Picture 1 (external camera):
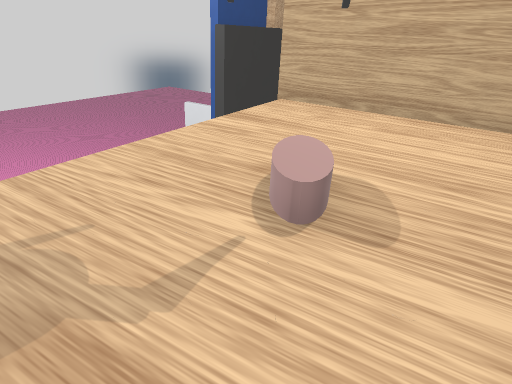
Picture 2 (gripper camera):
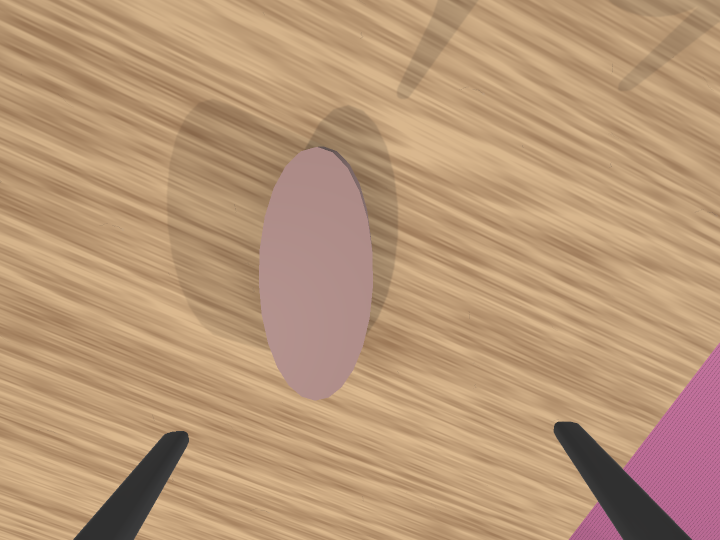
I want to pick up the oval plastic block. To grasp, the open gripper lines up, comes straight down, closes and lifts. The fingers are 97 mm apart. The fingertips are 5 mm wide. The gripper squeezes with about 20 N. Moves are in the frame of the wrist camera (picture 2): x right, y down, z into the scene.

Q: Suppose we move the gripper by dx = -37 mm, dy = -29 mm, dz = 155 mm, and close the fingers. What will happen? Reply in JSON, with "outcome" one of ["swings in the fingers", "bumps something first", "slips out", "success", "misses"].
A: {"outcome": "success"}

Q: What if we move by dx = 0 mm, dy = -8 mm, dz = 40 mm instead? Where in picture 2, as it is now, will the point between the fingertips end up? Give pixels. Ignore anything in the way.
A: (367, 368)

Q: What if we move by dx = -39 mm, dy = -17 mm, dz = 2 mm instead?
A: (226, 365)
